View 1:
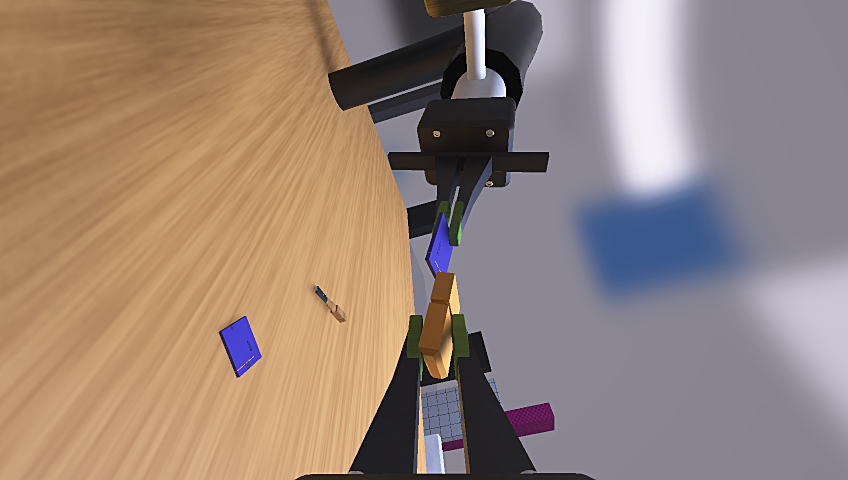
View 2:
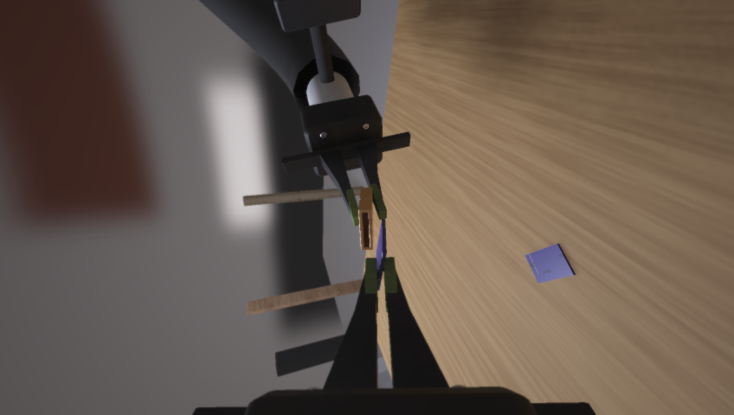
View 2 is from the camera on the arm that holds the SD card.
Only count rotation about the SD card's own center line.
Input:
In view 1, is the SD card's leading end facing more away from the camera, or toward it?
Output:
toward
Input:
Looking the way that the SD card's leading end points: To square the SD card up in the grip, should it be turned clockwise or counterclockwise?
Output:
counterclockwise
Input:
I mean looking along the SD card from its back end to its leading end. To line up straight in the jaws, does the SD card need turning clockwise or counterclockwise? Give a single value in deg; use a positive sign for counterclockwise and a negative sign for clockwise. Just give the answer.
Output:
10
